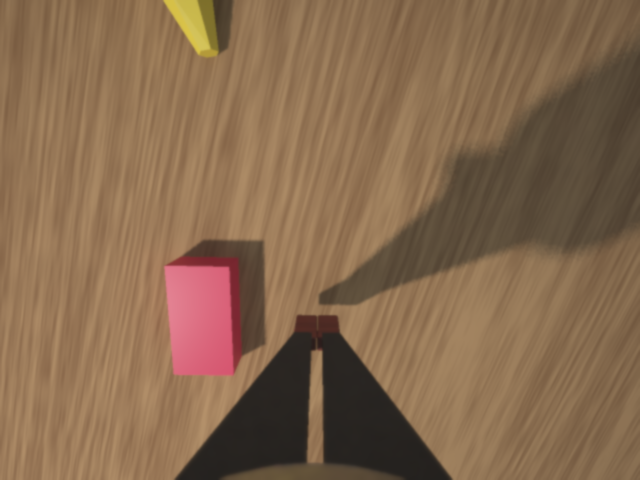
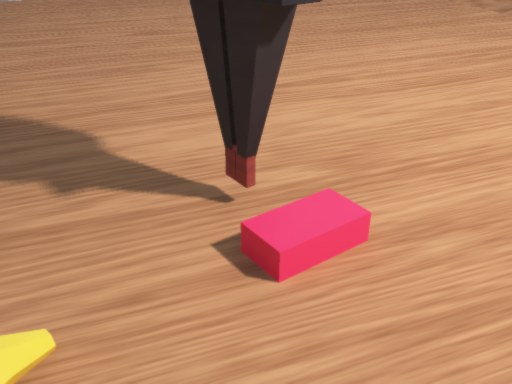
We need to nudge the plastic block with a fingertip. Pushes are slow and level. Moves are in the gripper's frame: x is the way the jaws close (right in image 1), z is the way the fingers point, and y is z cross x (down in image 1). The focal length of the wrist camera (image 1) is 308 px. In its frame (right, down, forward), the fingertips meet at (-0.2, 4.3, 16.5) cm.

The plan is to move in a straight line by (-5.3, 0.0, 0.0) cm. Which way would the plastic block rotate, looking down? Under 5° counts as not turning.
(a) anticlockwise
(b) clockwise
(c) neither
c

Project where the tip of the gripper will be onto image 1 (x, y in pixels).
(217, 318)

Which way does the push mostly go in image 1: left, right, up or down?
left

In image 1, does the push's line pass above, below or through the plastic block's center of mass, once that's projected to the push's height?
Through it

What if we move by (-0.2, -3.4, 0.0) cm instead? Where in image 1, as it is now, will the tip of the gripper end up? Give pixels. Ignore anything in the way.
(313, 259)
